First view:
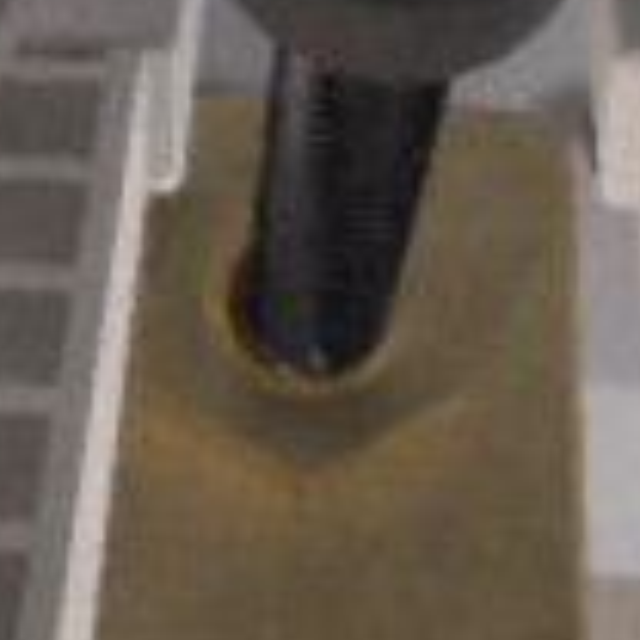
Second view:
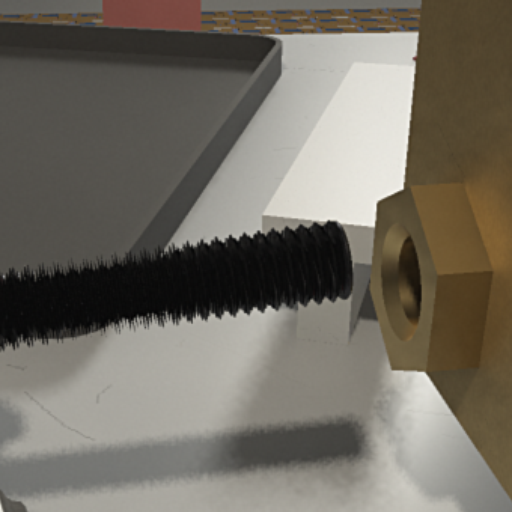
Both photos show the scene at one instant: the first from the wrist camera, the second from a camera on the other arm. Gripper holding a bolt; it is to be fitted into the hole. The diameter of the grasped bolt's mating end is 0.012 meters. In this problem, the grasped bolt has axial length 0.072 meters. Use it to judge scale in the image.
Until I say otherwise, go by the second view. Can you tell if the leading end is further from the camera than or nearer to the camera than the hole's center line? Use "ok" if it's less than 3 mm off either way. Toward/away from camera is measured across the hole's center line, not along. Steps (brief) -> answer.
The second view: leading end at (342, 259), hole at (400, 282)
The first view: leading end at (314, 312), hole at (308, 293)
Let g be the gap along the axis, d the offset away from the second view's camera, and s the offset downward in the second view
s ≈ -3.9 mm
In the second view it looks 7.9 mm out along the axis: 0.95 g + 0.32 d = 7.9
In the first view it looks 0.8 mm across the axis (right is positive): 0.79 d - 0.62 s = 0.8
Solving: g = 9.0 mm, d = -2.0 mm
Answer: ok
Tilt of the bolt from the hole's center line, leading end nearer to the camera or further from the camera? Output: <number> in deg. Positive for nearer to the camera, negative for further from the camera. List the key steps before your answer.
If it were straight, the bolt would be seen about 74° from end-on
It's seen about 76° from end-on
Its back end leans 76 - 74 = 2° further from the camera, so its leading end points nearer to the camera
Answer: 2
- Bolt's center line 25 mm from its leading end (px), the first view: (341, 176)
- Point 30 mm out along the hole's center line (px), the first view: (336, 165)
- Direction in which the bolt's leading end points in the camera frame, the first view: [-0.07, 0.54, 0.84]
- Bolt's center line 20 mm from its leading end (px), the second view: (205, 280)
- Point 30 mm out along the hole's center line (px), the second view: (198, 297)
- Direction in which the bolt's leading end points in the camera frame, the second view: [0.99, -0.15, 0.08]
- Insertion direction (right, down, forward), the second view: [0.99, -0.08, 0.12]
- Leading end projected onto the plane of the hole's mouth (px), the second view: (403, 255)
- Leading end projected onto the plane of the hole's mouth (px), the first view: (306, 345)
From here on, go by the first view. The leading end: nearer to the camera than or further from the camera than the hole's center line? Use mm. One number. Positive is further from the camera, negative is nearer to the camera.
-4.3
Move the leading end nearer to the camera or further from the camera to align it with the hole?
Further
